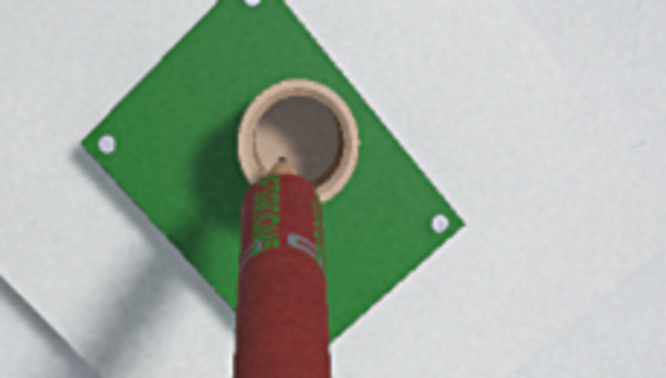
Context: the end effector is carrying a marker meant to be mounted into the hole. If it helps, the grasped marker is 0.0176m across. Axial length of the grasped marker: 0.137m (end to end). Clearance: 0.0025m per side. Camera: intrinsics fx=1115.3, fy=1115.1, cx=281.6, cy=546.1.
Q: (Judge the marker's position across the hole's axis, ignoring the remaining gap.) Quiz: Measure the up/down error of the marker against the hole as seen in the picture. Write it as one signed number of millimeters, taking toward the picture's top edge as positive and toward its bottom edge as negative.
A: -2.9 mm

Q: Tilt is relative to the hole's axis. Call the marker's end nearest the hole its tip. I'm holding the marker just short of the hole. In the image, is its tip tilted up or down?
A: Up

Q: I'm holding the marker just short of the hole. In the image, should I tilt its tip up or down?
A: Down

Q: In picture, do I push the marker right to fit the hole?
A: Yes

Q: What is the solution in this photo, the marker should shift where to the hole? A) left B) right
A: B

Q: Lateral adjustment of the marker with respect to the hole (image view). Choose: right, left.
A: Right
